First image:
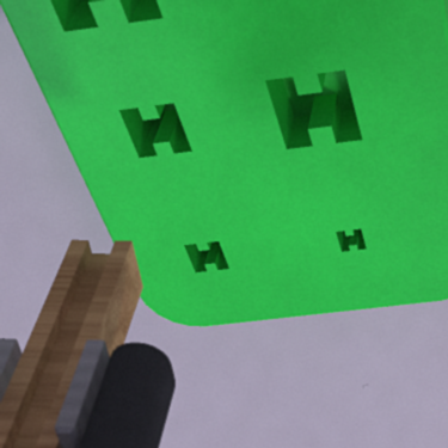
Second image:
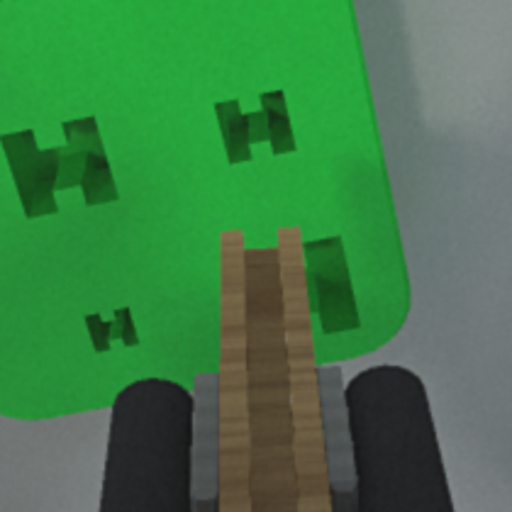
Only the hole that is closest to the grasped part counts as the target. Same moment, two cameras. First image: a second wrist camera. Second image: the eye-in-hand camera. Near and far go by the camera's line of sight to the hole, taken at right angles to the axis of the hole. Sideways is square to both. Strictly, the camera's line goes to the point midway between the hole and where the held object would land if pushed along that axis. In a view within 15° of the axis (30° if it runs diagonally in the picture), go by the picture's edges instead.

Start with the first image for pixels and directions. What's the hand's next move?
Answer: Roll the grasped part 10 degrees counterclockwise, as seen from its rear end. Then guide it straight in.
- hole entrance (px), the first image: (156, 131)
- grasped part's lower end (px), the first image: (108, 262)
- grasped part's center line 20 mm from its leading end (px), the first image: (68, 367)
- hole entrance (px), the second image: (255, 127)
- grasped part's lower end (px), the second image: (261, 262)
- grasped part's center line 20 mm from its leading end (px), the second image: (268, 390)
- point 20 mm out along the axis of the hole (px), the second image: (260, 209)
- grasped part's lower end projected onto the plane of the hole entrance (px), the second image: (254, 123)
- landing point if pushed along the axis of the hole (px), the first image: (157, 134)
